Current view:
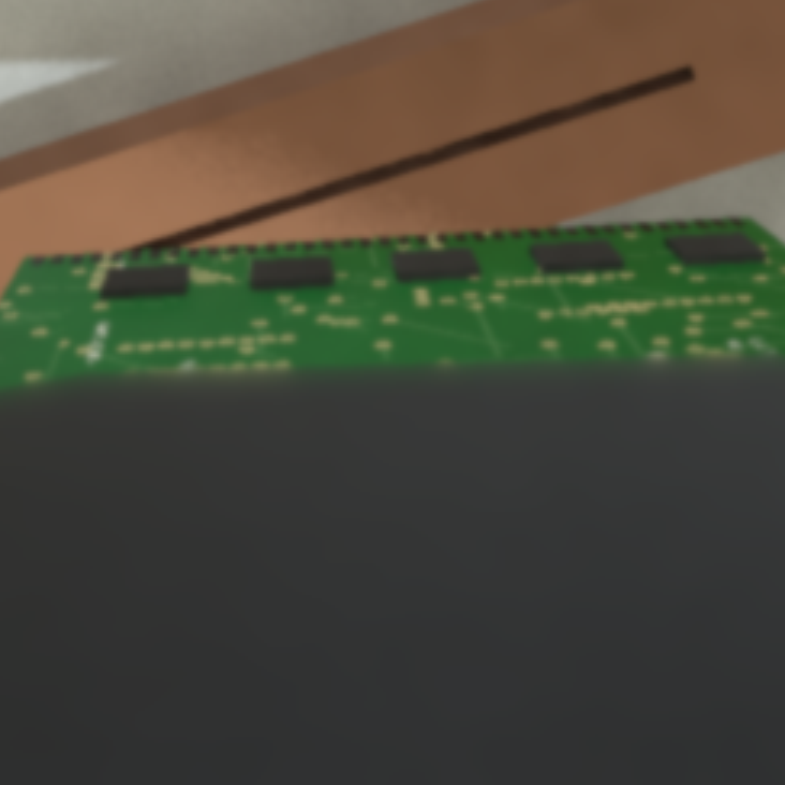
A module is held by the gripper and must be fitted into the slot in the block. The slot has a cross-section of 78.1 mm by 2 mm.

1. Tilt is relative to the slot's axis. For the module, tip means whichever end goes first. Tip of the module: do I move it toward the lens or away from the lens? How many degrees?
Toward the lens, 4°
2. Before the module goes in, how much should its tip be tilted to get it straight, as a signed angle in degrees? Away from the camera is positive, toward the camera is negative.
-4°
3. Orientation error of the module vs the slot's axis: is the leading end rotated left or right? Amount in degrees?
left, 5°
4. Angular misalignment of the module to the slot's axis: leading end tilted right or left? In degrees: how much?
left, 5°
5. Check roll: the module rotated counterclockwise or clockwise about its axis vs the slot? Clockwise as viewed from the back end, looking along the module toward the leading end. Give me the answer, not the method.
clockwise
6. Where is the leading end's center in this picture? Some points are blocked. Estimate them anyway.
x=394, y=242
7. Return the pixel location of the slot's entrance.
x=393, y=170
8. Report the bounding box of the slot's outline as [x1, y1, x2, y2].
[107, 68, 684, 268]
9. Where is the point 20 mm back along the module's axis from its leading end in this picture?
x=412, y=297
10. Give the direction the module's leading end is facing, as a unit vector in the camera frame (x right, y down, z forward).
[-0.09, -0.16, 0.98]
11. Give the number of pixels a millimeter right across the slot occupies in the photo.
8.0
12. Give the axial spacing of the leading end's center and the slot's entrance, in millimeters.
27.9 mm
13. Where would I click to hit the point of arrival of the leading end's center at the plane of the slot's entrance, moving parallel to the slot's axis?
x=393, y=171
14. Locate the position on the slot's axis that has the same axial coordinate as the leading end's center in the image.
x=393, y=241
